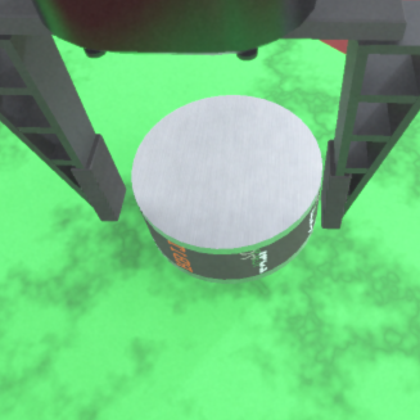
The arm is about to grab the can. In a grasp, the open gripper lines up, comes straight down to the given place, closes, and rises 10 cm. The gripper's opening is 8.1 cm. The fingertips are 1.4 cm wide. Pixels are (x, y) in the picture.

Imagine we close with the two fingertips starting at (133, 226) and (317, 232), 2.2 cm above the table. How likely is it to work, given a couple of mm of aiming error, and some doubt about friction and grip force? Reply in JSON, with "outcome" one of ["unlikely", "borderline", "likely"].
{"outcome": "borderline"}
